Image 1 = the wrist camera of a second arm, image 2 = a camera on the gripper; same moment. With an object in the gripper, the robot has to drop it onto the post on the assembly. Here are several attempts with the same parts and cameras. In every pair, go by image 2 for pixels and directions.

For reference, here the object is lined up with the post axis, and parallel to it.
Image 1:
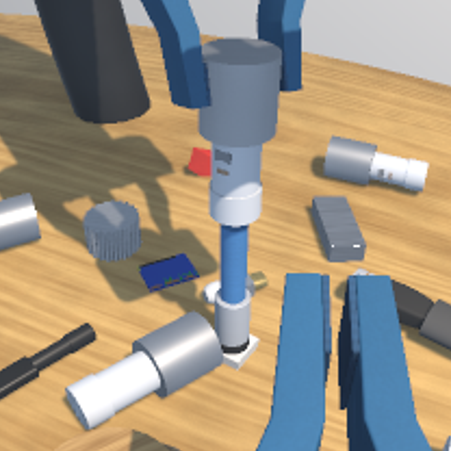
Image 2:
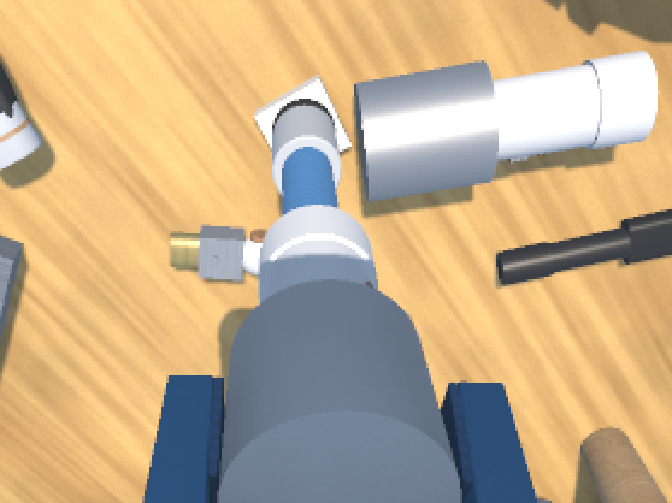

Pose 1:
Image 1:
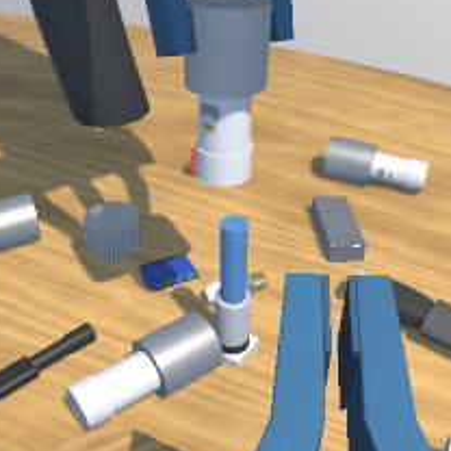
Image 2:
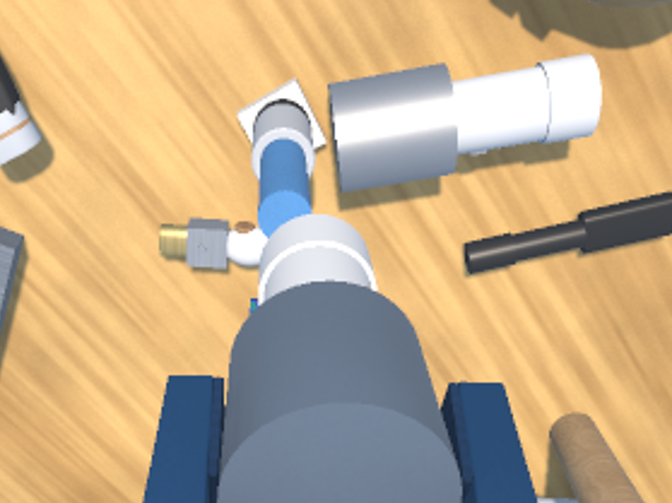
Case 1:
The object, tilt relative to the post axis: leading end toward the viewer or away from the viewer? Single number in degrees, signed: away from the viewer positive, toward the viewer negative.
0.0
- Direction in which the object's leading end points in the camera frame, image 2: [0.02, -0.58, 0.81]
